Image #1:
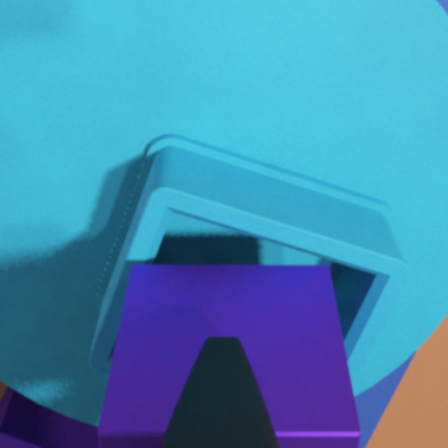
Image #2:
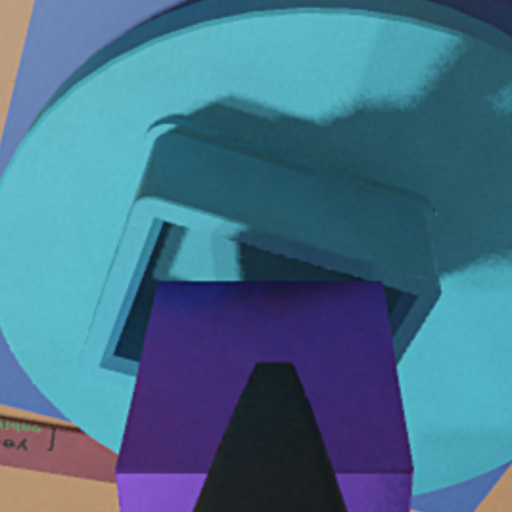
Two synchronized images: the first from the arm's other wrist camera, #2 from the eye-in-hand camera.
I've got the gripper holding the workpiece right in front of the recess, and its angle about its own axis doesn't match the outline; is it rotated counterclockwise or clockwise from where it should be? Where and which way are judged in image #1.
It's rotated 20.2° counterclockwise from where it should be.

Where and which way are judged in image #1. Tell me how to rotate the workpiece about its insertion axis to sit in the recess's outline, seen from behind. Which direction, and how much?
Clockwise, 20.2 degrees

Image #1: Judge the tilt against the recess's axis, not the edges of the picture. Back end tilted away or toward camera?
away

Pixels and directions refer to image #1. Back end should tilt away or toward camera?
toward

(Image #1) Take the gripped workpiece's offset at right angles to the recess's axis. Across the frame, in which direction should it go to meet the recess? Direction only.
right

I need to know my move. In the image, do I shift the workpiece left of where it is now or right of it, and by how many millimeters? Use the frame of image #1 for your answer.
Right of it, 3.6 mm

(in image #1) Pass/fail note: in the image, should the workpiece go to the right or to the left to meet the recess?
To the right

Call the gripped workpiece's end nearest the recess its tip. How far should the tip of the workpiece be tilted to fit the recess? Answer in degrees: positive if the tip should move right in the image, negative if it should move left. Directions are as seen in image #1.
-1.6°

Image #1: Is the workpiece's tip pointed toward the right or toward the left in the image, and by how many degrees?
Toward the right, 1.6°

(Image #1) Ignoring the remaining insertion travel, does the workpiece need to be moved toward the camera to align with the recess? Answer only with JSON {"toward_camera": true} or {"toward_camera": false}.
{"toward_camera": false}

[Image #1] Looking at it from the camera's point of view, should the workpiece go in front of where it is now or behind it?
behind
